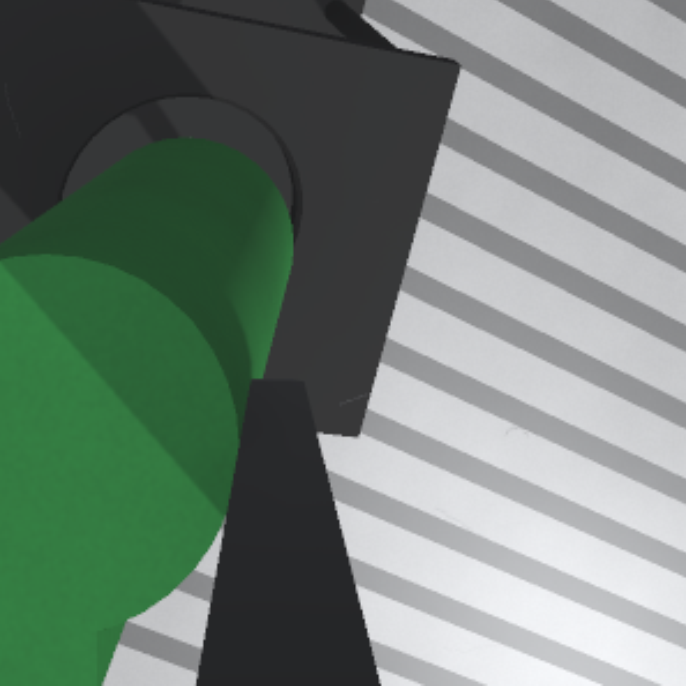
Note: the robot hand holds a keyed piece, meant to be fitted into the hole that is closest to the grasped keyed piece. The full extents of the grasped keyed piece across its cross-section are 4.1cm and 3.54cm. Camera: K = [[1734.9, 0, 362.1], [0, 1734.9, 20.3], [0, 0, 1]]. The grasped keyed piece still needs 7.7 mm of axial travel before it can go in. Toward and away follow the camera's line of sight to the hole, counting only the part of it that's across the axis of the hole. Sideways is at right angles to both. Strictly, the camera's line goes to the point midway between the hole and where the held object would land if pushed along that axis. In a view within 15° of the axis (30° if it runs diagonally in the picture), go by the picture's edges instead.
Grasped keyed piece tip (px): x=186, y=244
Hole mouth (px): x=181, y=213
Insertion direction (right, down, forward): [-0.28, -0.24, 0.93]
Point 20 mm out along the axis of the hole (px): x=204, y=256
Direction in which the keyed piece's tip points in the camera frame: [0.00, -0.02, 1.00]
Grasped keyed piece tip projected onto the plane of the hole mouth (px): x=177, y=228

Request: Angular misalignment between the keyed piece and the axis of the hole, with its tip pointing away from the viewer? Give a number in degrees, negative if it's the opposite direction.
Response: 19

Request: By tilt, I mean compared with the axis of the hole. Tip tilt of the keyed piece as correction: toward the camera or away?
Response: As correction, the tip should be tilted 19° toward the camera.

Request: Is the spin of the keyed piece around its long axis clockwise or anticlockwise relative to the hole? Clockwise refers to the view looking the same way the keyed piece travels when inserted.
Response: Anticlockwise

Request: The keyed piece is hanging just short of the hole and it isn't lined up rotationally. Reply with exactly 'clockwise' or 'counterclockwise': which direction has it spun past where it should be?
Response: counterclockwise

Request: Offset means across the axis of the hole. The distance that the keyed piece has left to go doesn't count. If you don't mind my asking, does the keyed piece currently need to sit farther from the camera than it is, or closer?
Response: closer

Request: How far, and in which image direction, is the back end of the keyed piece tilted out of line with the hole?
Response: 9° to the left

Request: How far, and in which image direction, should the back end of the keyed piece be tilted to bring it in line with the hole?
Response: 9° to the right
